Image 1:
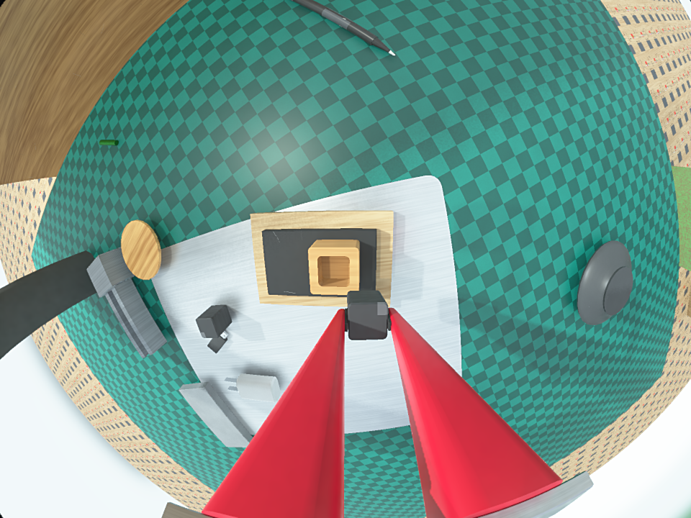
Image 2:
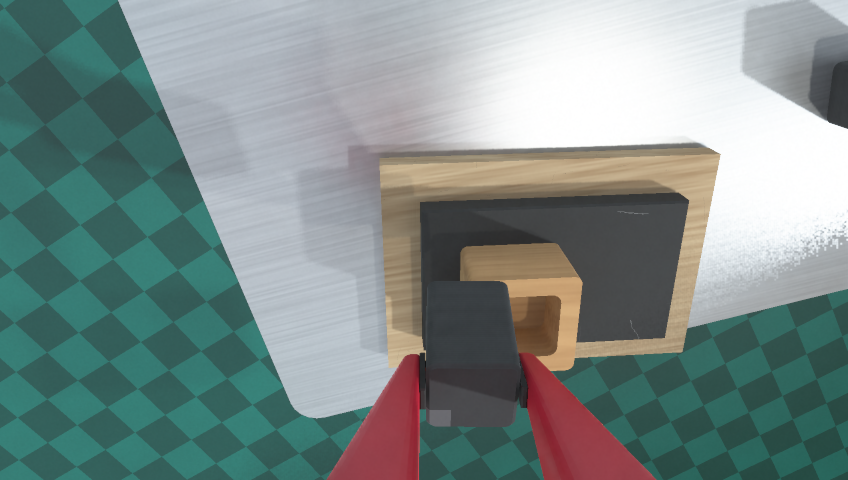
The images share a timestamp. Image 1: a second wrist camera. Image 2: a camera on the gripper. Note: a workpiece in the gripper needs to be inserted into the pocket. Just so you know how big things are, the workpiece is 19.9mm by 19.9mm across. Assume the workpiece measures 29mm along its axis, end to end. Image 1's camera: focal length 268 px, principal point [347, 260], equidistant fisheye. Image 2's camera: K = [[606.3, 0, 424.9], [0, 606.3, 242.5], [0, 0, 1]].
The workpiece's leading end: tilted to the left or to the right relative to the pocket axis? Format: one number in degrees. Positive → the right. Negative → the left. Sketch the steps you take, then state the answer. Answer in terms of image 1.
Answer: Leading end at [363, 306]
20 mm back along its center line: [366, 316]
If it were straight, that would be at [363, 322]
The difference has a component of 2.1 px to the right
At about 1.88 px/mm, that's 2.1 / 1.88 = 1.1 mm
Its rear end leans asin(1.1 / 20) = 3° that way, so its leading end points to the left
=> -3

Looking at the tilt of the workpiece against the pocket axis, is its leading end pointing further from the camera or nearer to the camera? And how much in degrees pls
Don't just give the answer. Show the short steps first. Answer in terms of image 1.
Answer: If it were straight, the workpiece would be seen about 26° from end-on
It's seen about 16° from end-on
Its rear end leans 26 - 16 = 10° nearer to the camera, so its leading end points further from the camera
=> further, 10°

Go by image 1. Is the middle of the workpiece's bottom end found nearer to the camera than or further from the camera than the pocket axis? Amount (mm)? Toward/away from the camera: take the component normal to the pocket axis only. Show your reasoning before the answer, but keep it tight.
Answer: Image 1: leading end at [363, 306], pocket at [333, 271]
Image 2: leading end at [466, 309], pocket at [524, 327]
Let g be the gap along the axis, d the offset away from image 1's camera, and s the offset to the right in image 1
s ≈ 21.9 mm
In image 1 it looks 13.3 mm out along the axis: 0.34 g + 0.92 d - 0.18 s = 13.3
In image 2 it looks -9.4 mm out along the axis: 0.57 g - 0.7 d - 0.43 s = -9.4
Solving: g = 15.9 mm, d = 12.9 mm
=> further, 12.9 mm
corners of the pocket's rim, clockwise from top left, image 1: [317, 256], [349, 256], [350, 287], [318, 286]
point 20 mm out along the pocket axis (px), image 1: [329, 283]
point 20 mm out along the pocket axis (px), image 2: [541, 368]
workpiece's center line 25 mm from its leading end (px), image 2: [471, 384]
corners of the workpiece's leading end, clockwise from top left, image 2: [430, 281], [504, 281], [500, 336], [430, 336]
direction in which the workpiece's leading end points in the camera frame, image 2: [0.01, -0.57, 0.82]
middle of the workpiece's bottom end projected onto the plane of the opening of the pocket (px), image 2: [458, 281]
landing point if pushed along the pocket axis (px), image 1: [364, 295]

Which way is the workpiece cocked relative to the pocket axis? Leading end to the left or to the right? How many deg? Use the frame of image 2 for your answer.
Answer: right, 8°
